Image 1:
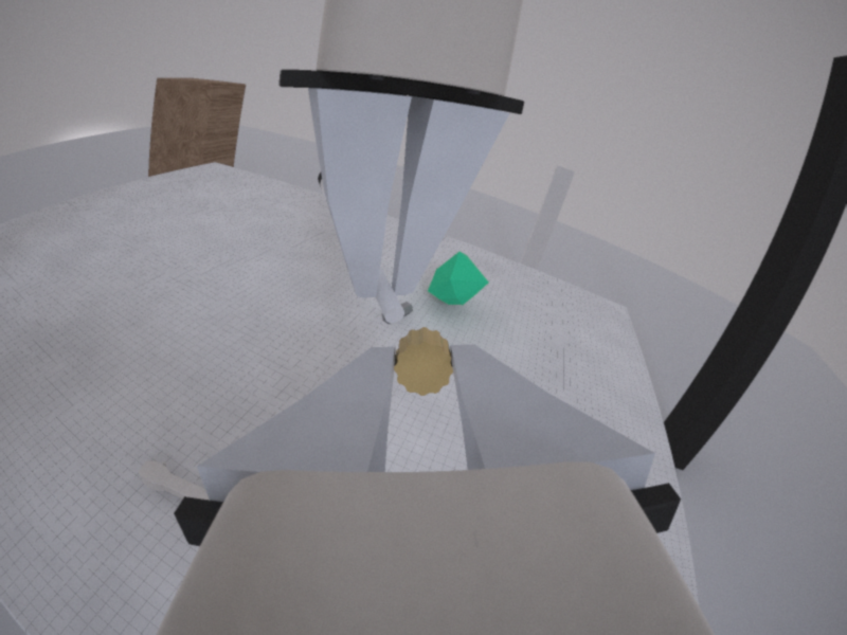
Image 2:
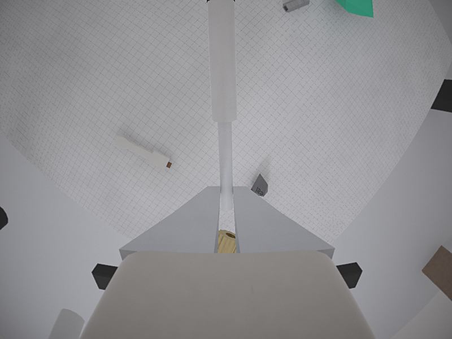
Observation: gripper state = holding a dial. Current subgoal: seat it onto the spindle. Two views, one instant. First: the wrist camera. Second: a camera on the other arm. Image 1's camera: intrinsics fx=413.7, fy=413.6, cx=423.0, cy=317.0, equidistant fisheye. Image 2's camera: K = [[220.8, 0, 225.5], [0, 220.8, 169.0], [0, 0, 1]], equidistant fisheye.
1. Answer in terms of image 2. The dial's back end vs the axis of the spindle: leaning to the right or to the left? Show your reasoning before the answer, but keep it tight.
Leading end at [230, 235]
10 mm back along its center line: [225, 247]
If it were straight, that would be at [231, 244]
The difference has a component of 5.5 px to the left
At about 1.34 px/mm, that's 5.5 / 1.34 = 4.1 mm
Its back end leans asin(4.1 / 10) = 24° that way, so its leading end points to the right
Answer: left
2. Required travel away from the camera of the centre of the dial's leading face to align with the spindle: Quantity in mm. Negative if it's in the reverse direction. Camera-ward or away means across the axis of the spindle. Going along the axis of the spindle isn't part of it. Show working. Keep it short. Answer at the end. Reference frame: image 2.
Image 2: leading end at [230, 235], spindle at [227, 207]
Image 1: leading end at [423, 352], spindle at [394, 315]
Let g be the gap along the axis, d the offset away from image 2's camera, and s the offset to the right in image 2
s ≈ 2.1 mm
In image 2 it looks 20.9 mm out along the axis: 0.81 g - 0.59 d + 0.01 s = 20.9
In image 1 it looks 16.4 mm out along the axis: 0.73 g + 0.6 d + 0.33 s = 16.4
Solving: g = 23.8 mm, d = -2.7 mm
Answer: 2.7
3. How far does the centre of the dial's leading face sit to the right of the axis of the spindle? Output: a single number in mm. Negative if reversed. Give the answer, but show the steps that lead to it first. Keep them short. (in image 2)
Leading end at [230, 235], spindle at [227, 207]
Gap along the axis ≈ 23.8 mm
Pushed straight on, it lands at [230, 209]
Its miss has a component of 3.2 px to the right
Scale that way ≈ 1.49 px/mm
Offset = 3.2 / 1.49 = 2.1 mm
Answer: 2.1
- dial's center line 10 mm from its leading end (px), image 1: [423, 364]
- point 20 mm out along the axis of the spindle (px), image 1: [412, 351]
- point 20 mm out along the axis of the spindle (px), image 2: [227, 229]
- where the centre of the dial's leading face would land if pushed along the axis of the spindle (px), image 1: [401, 309]
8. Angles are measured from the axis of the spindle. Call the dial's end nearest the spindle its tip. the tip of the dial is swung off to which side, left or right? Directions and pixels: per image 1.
right
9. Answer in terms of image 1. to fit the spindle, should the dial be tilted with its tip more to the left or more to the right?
left
